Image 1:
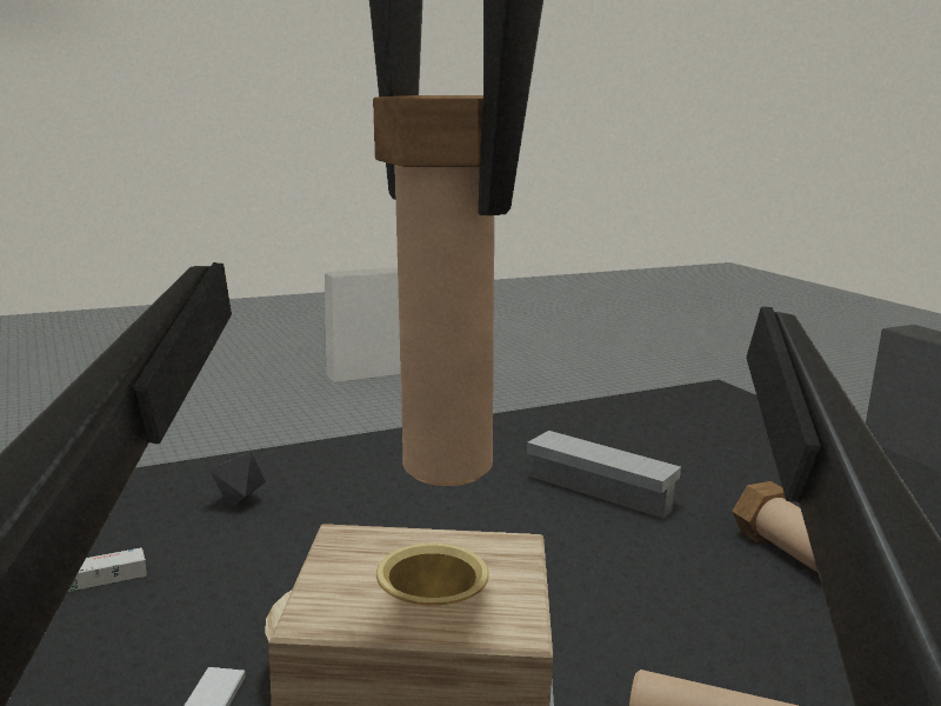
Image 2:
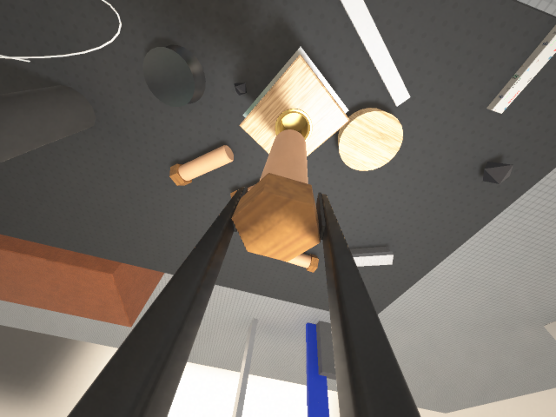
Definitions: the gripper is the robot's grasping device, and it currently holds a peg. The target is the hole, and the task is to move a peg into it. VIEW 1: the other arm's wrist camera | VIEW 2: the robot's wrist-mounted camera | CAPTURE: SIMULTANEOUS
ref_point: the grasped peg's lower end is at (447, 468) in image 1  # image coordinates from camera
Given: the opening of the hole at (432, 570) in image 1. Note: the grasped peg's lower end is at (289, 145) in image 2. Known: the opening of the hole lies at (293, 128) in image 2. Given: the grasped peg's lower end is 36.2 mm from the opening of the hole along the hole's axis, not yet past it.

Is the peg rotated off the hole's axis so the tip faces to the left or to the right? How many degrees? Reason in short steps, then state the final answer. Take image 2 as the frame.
Tip at (289, 145)
50 mm back along its center line: (286, 169)
If it were straight, that would be at (286, 172)
The difference has a component of 0.5 px to the left
At about 1.47 px/mm, that's 0.5 / 1.47 = 0.3 mm
Its rear end leans asin(0.3 / 50) = 0° that way
Final answer: 0°

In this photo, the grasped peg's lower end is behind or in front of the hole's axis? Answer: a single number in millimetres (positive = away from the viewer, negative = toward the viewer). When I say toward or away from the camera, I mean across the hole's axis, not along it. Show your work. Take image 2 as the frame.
Image 2: tip at (289, 145), hole at (293, 128)
Image 1: tip at (447, 468), hole at (432, 570)
Let g be the gap along the axis, d the offset away from image 2's camera, and s the offset to the right in image 2
s ≈ -1.7 mm
In image 2 it looks 14.0 mm out along the axis: 0.28 g + 0.96 d + 0.01 s = 14.0
In image 1 it looks 31.7 mm out along the axis: 0.86 g + 0.3 d + 0.41 s = 31.7
Solving: g = 36.3 mm, d = 4.0 mm
Final answer: 4.0

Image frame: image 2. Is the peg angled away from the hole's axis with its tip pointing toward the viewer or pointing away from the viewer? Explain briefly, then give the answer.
If it were straight, the peg would be seen about 21° from end-on
It's seen about 18° from end-on
Its rear end leans 21 - 18 = 3° toward the viewer, so its tip points away from the viewer
Final answer: away

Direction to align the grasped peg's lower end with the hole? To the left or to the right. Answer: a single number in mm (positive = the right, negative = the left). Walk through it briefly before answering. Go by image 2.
Tip at (289, 145), hole at (293, 128)
Gap along the axis ≈ 36.2 mm
Pushed straight in, it lands at (291, 132)
Its miss has a component of 1.7 px to the left
Scale that way ≈ 1.0 px/mm
Offset = 1.7 / 1.0 = 1.7 mm
Final answer: 1.7

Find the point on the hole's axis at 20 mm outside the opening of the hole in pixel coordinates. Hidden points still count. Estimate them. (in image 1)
(433, 515)

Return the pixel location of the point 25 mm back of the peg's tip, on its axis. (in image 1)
(447, 395)

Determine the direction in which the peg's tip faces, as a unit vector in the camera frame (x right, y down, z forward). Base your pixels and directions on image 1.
[0.00, 0.95, 0.32]

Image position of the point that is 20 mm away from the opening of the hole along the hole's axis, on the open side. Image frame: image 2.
(292, 135)

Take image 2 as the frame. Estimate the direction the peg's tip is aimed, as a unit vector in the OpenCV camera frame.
[0.09, -0.56, 0.82]

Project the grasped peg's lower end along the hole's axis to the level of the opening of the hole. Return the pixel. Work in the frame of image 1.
(445, 568)

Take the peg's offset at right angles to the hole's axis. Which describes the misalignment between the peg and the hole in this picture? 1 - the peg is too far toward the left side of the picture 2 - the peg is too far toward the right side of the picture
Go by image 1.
2

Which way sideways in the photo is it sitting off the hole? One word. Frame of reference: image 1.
right
